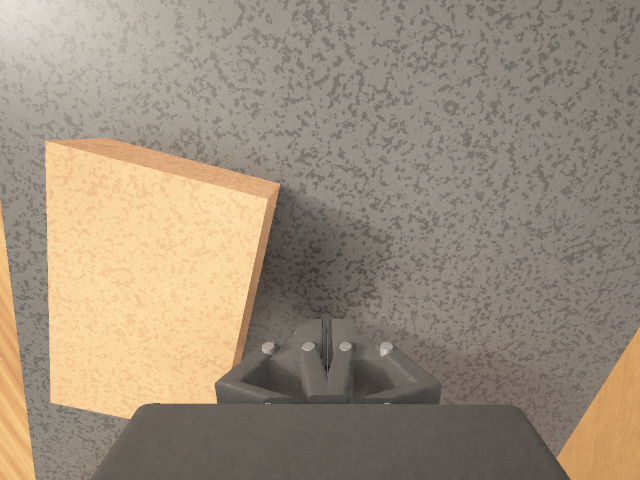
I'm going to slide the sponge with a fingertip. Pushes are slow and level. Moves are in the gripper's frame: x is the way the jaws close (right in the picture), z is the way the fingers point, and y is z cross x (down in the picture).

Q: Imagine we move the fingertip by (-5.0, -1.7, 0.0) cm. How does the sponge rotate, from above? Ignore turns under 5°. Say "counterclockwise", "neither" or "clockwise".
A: neither
